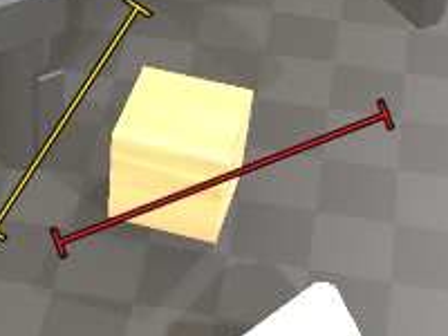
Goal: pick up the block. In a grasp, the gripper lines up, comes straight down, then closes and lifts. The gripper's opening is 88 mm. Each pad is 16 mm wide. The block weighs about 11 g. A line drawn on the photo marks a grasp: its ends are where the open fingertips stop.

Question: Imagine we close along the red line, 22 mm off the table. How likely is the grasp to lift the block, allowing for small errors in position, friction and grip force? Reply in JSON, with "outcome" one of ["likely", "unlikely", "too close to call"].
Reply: {"outcome": "unlikely"}
